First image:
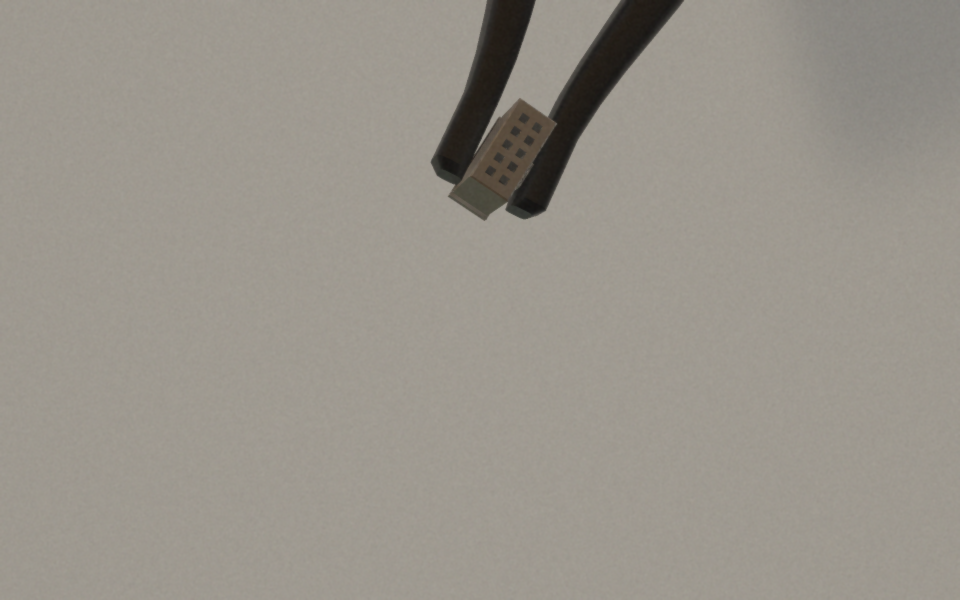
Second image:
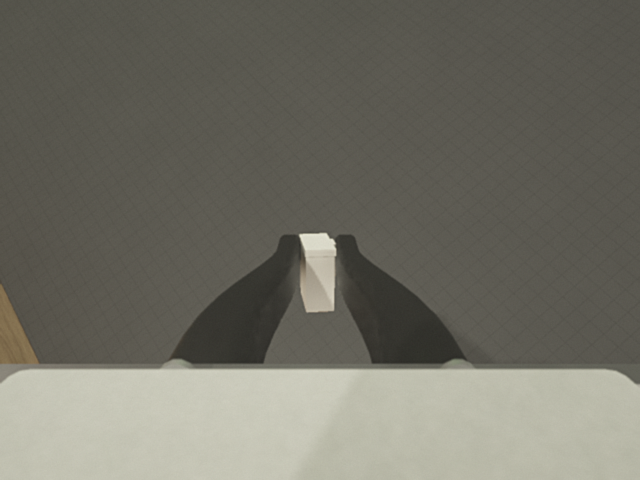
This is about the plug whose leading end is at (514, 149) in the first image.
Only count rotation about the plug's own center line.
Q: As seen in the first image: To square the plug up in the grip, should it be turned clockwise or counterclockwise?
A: counterclockwise
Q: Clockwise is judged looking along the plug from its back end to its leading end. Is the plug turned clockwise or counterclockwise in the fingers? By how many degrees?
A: counterclockwise, 7°
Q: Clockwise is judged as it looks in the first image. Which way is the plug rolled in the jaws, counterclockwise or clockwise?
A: clockwise
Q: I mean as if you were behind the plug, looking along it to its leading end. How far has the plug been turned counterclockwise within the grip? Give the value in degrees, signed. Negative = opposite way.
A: 7
